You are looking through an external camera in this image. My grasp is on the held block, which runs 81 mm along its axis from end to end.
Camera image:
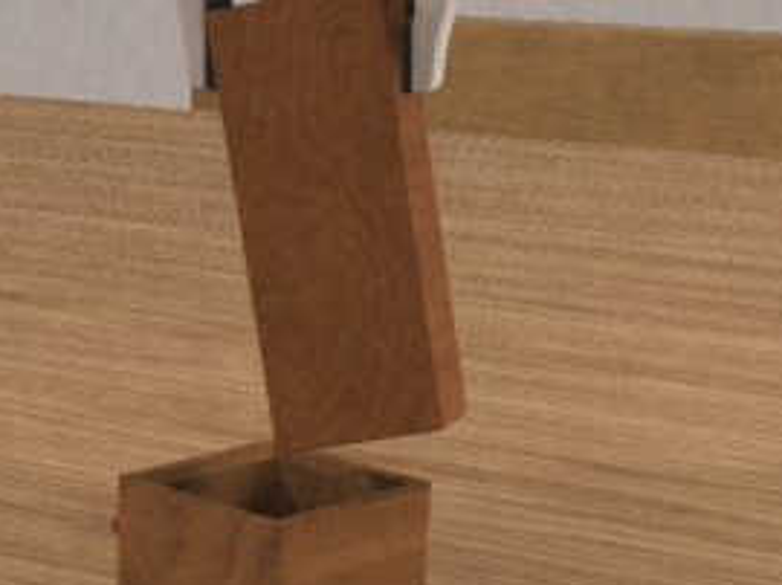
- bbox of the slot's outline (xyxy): [151, 448, 397, 515]
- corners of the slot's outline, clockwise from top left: (151,477), (272,448), (397,483), (275,515)
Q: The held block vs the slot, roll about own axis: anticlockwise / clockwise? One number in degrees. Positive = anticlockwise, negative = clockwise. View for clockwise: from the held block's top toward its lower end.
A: 31.9
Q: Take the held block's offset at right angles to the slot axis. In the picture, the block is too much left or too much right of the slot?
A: Too much right
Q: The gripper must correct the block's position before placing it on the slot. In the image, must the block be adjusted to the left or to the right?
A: To the left
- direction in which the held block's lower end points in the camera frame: [0.17, 0.97, 0.18]
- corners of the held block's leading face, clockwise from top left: (281,454), (314,437), (463,414), (440,430)
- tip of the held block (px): (374,434)
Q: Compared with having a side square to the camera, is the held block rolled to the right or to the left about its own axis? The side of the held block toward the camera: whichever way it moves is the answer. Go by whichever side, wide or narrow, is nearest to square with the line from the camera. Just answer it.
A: left
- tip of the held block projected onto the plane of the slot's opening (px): (371,493)
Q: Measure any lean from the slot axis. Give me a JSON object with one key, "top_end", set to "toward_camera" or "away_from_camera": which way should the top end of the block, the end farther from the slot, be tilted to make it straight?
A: {"top_end": "toward_camera"}
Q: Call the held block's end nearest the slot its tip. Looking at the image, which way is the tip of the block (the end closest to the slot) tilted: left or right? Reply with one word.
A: right
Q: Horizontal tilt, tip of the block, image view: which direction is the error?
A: Right
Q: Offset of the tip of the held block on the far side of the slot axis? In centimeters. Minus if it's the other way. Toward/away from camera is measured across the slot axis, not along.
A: -0.7
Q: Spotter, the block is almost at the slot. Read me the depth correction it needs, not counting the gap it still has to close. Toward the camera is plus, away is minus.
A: -7 mm
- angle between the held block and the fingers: 15.0 degrees
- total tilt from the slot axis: 15.3 degrees
